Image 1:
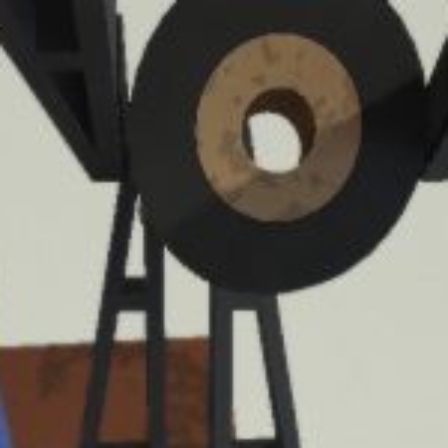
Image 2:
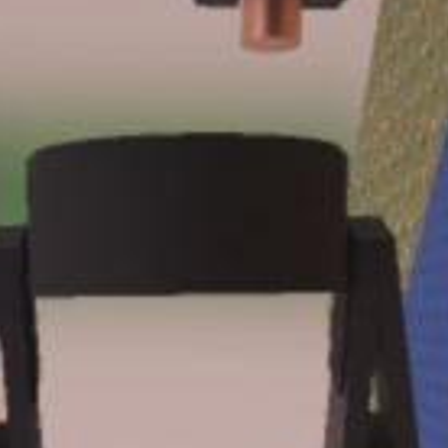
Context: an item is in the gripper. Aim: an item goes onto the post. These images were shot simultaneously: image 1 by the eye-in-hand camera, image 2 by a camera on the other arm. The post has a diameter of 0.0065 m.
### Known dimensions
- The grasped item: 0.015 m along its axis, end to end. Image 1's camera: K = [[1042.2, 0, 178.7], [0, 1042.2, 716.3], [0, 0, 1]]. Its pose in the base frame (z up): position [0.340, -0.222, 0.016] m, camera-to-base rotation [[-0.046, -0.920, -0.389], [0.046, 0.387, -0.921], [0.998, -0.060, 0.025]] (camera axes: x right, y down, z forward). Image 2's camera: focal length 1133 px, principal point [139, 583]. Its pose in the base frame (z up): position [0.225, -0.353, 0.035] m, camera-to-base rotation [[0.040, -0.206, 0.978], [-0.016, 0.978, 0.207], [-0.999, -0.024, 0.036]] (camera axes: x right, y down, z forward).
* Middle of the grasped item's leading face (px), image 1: [266, 150]
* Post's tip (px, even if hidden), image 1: [192, 145]
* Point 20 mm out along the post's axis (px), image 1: [202, 126]
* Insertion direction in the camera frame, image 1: [-0.05, -0.39, 0.92]
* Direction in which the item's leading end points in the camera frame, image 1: [-0.01, -0.35, 0.94]
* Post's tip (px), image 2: [270, 45]
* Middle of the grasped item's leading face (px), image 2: [185, 154]
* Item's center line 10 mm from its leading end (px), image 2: [186, 249]
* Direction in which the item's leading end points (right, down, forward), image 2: [-0.01, -0.97, -0.25]
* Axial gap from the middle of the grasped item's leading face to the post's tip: 11.6 mm
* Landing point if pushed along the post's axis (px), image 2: [188, 39]
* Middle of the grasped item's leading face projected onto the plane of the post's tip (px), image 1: [256, 160]
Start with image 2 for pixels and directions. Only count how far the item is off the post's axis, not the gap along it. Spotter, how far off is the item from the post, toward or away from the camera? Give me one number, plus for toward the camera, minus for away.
+2.4 mm
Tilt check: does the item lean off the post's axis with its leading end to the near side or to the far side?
Near side
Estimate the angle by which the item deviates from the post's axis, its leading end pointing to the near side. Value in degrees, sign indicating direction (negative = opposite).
2
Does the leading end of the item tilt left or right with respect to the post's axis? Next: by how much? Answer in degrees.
Left, 2 degrees
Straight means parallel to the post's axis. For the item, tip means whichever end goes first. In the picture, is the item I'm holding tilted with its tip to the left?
Yes
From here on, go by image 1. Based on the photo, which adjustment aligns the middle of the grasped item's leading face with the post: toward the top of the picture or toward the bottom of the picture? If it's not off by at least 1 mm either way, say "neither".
Up
